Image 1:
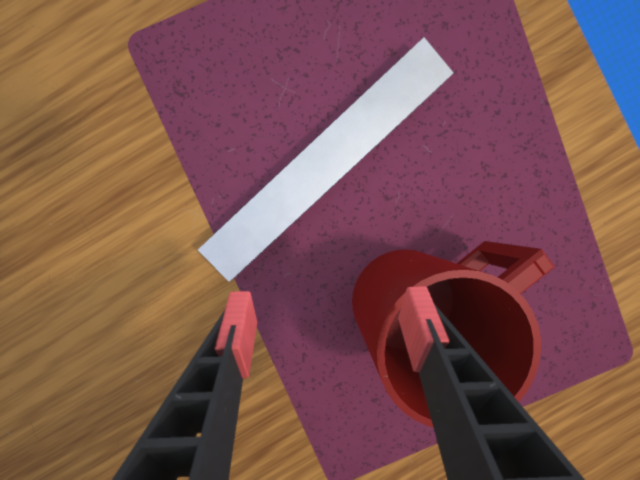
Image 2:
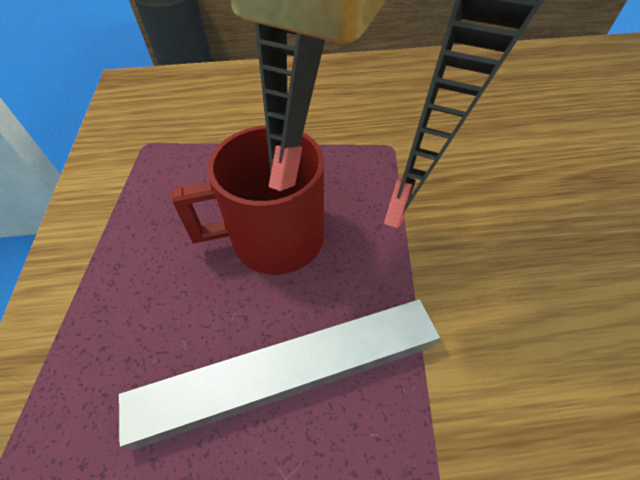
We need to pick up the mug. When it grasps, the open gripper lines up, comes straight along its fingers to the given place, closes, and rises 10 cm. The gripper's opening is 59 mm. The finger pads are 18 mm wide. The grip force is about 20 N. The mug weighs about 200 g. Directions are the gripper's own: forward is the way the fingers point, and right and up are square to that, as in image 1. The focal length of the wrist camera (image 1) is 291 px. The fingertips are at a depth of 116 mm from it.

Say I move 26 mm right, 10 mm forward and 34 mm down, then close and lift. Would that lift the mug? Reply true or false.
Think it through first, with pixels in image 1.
Open fingertips: (318, 333) and (435, 329)
Their height above the table: 70 mm
Way in: clear.
The fingers overlap it by 21 mm from their tips.
Width at the pads: 6 mm
Once gripped, the pads press on it about 15° from head-on.
Weight: about 200 g
Center of mass: (428, 310)
The pads can hold that.
Answer: true

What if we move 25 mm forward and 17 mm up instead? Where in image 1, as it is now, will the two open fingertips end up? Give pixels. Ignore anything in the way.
(256, 236) and (394, 233)
